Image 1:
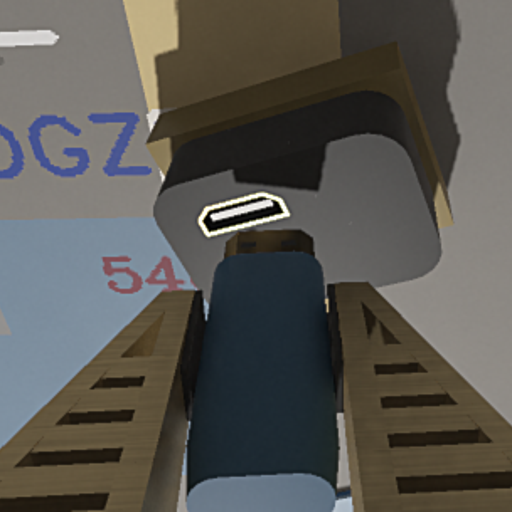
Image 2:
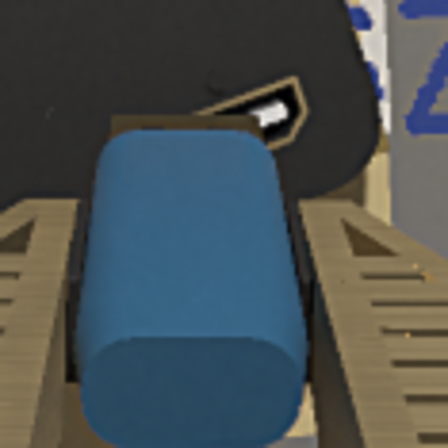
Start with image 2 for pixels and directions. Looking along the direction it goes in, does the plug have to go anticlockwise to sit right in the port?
Yes

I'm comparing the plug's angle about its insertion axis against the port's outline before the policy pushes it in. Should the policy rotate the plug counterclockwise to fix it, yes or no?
Yes.

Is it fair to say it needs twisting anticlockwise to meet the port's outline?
Yes

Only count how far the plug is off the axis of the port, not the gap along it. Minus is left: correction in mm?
5.6 mm

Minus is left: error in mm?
-5.6 mm

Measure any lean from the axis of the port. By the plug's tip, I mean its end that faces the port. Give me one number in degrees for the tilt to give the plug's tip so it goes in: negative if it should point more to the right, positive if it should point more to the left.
+6°

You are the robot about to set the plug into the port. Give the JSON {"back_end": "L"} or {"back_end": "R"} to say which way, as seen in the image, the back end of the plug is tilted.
{"back_end": "L"}

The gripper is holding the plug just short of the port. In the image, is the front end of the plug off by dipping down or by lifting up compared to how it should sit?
up

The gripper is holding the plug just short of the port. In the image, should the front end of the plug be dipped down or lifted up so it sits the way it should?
down

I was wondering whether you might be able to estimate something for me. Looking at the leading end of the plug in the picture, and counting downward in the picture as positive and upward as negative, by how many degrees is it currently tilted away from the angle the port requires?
-10°
